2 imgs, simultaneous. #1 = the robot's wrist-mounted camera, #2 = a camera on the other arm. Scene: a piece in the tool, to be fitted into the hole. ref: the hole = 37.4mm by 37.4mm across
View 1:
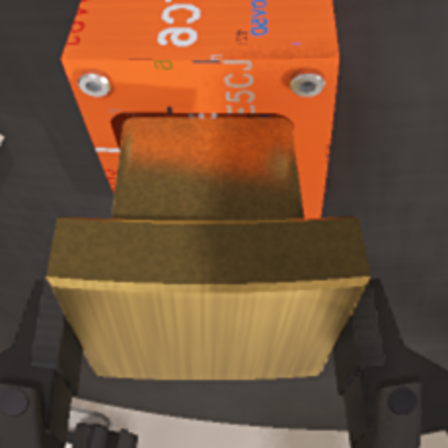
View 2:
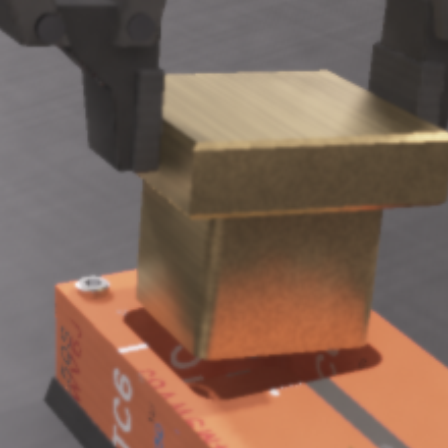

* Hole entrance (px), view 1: (206, 164)
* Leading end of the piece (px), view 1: (207, 169)
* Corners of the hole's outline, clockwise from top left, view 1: (105, 110), (294, 112), (290, 205), (138, 202)
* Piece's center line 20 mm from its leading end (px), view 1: (207, 250)
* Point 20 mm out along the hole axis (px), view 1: (198, 245)
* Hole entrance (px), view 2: (250, 337)
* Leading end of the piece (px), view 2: (248, 318)
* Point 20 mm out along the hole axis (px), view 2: (255, 237)
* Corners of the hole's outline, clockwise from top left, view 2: (113, 312), (288, 278), (393, 363), (205, 405)
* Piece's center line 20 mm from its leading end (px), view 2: (258, 213)
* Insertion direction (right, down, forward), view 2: [-0.01, 0.88, 0.47]
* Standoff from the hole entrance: 2.7 mm
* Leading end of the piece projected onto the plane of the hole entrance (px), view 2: (247, 332)
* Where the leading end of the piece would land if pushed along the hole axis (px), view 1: (208, 159)
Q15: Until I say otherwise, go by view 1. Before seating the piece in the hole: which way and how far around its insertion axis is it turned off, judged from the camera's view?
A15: clockwise 5°
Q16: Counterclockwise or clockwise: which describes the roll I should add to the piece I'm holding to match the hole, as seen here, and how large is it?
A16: Counterclockwise, 5°.
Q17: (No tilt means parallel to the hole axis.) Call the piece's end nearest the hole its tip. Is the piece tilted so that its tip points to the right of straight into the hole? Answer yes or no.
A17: no
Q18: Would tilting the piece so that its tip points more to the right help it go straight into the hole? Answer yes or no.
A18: yes
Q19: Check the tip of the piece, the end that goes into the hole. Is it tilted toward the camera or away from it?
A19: Away from it
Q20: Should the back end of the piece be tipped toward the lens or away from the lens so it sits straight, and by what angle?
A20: Away from the lens, 5°
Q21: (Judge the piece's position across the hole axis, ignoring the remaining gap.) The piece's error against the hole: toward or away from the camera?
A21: Toward
